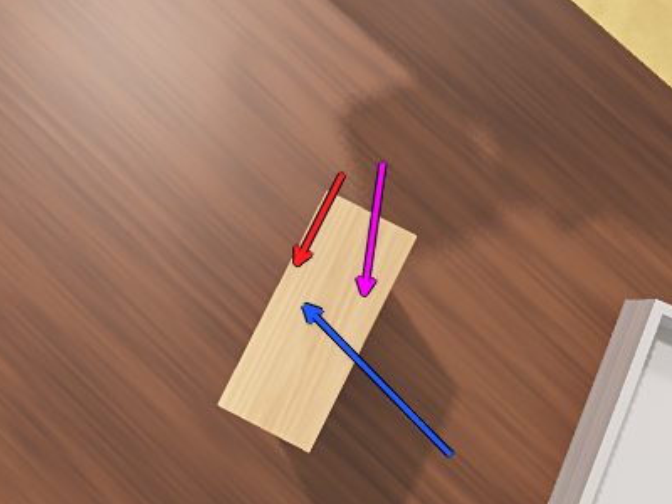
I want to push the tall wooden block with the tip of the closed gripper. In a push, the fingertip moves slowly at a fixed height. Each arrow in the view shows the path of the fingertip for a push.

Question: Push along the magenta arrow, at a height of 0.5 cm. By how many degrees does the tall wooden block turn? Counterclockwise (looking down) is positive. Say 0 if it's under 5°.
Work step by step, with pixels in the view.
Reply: The push goes from (382, 164) to (364, 292).
In the view, it goes mostly down.
The center of mass is at (311, 317). Projected to the push's height, it's at (307, 316).
The push's line passes right of the center of mass.
Pushing down, right of the center of mass, turns it clockwise.
Answer: -19
